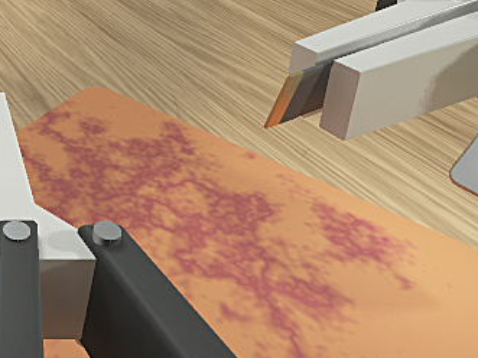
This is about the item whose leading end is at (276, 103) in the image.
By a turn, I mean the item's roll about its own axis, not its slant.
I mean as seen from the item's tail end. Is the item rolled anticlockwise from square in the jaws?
yes
